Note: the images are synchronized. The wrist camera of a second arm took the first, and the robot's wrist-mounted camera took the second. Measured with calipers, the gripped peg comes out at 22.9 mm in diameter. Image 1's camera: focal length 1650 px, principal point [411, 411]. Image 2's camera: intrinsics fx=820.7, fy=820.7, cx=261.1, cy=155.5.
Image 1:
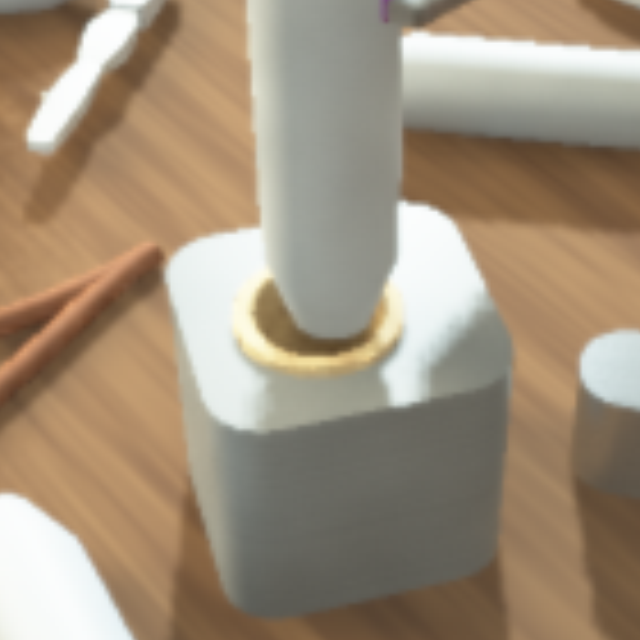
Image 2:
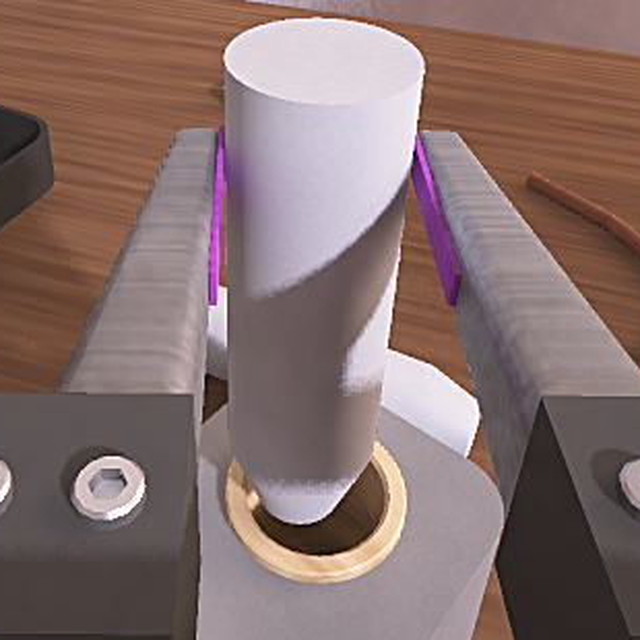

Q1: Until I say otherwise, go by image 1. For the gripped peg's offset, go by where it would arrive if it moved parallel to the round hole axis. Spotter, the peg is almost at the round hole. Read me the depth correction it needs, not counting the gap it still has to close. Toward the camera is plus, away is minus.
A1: -1.6 mm
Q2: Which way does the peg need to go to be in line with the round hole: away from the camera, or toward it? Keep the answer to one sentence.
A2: It needs to go away from the camera.
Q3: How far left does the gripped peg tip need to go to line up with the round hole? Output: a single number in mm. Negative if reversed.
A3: 2.4
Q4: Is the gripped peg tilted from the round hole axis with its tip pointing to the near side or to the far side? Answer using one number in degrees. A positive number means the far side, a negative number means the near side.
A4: 0
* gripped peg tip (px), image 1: [332, 312]
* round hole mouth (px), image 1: [318, 308]
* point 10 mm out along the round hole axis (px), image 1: [317, 264]
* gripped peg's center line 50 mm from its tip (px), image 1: [327, 65]
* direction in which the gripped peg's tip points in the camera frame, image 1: [-0.02, 0.70, 0.71]
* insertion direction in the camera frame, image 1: [-0.02, 0.70, 0.71]
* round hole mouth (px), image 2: [315, 487]
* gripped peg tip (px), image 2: [298, 486]
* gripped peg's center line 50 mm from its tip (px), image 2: [312, 249]
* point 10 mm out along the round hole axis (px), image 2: [318, 448]
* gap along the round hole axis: 0.5 mm
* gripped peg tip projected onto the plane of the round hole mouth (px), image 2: [298, 488]
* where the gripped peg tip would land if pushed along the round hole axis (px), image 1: [332, 314]
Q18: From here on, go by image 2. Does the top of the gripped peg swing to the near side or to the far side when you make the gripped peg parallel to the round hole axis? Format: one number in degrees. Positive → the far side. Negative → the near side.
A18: 0
